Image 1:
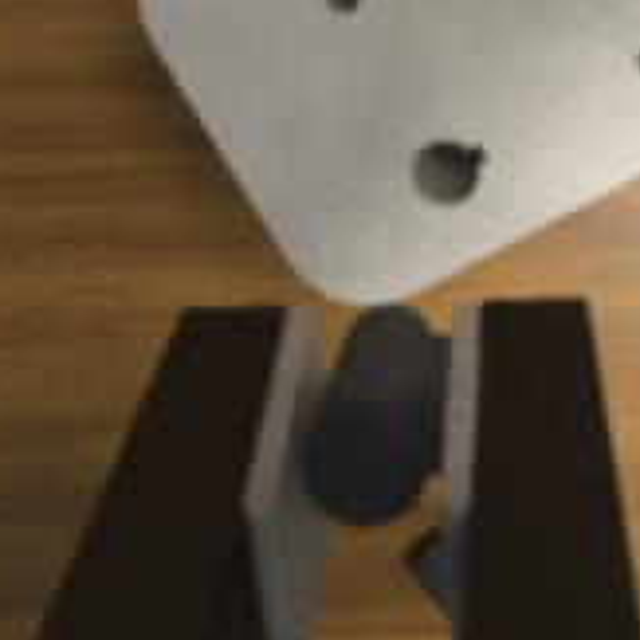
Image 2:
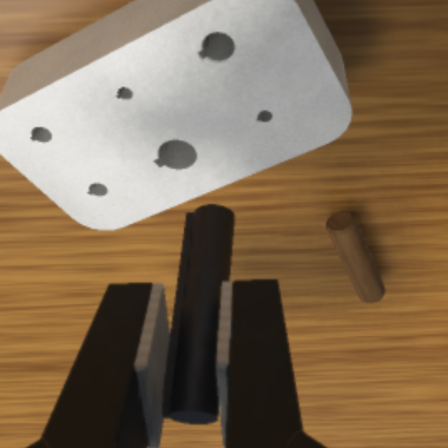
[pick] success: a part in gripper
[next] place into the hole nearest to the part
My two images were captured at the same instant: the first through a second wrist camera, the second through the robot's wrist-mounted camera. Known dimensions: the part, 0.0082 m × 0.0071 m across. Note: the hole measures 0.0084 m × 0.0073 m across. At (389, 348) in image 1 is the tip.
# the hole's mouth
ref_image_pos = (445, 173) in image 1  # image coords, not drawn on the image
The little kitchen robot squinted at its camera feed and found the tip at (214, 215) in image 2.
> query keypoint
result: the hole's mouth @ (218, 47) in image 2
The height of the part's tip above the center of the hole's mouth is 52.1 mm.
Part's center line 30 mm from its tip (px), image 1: (369, 445)
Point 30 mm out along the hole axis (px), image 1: (423, 257)
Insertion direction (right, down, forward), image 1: [-0.02, -0.26, 0.97]
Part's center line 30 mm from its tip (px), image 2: (196, 388)
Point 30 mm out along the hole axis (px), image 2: (213, 133)
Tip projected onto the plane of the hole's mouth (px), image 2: (222, 46)
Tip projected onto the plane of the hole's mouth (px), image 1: (437, 176)
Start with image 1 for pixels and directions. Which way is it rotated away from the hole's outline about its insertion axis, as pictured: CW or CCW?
CW
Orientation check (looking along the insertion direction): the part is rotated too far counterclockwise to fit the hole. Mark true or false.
False
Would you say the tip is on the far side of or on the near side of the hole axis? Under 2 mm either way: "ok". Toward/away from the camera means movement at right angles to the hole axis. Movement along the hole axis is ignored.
ok
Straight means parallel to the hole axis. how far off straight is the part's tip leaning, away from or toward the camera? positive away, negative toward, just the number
+11°
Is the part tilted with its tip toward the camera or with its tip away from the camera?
It's tilted 11° with its tip away from the camera.
